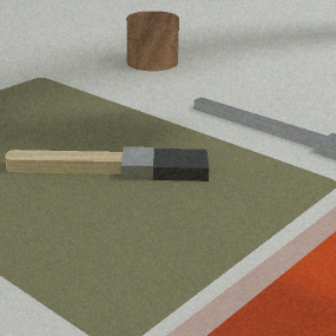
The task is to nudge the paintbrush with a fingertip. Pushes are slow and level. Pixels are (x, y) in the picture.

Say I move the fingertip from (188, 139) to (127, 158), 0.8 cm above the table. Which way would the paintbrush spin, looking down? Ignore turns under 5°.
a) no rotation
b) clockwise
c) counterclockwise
b
